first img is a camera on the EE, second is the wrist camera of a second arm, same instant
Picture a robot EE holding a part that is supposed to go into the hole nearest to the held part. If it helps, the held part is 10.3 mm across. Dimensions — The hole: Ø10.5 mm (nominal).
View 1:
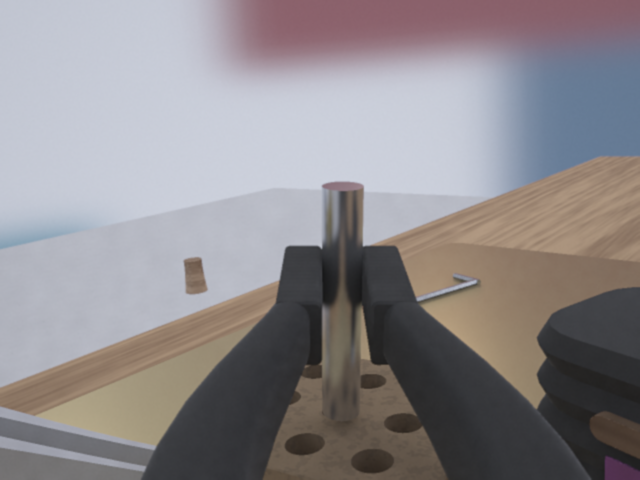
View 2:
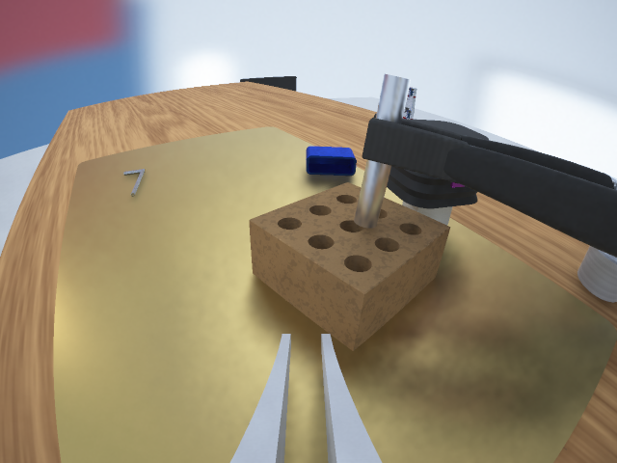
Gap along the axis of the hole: 3 mm
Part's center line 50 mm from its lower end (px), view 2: (391, 108)
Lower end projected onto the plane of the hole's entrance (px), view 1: (341, 419)
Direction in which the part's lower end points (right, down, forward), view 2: [-0.14, 0.87, 0.48]
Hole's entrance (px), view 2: (351, 226)
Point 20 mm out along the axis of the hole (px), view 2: (356, 184)
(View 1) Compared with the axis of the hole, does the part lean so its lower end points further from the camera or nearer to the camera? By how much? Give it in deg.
Further, 5 degrees
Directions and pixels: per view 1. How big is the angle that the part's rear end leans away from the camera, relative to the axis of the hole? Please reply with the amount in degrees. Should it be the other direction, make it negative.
-5
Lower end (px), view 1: (341, 410)
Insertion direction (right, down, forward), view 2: [-0.03, 0.85, 0.53]
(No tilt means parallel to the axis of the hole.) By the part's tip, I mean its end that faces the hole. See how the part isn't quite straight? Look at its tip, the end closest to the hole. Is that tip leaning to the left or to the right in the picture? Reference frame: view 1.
Left
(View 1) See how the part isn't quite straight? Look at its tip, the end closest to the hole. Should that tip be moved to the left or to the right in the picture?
Right
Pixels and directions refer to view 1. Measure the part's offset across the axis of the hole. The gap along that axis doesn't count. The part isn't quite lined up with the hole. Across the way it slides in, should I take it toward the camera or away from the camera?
away
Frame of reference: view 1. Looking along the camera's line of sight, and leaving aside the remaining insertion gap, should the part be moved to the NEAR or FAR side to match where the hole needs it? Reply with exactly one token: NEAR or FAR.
FAR
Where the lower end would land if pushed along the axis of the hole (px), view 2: (364, 228)
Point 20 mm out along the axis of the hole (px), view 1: (335, 343)
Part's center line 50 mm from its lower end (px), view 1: (342, 235)
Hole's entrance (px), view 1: (340, 409)
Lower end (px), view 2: (365, 222)
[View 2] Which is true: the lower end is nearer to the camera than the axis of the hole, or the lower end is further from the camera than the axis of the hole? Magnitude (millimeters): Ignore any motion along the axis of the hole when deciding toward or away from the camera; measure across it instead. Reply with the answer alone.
0 mm
